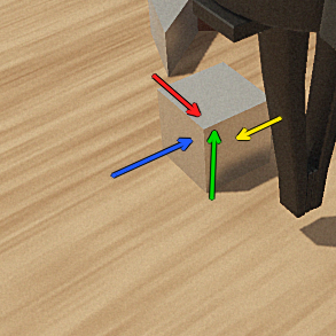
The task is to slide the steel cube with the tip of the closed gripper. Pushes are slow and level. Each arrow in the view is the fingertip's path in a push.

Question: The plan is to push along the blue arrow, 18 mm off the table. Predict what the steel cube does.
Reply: It slides along with almost no turn.
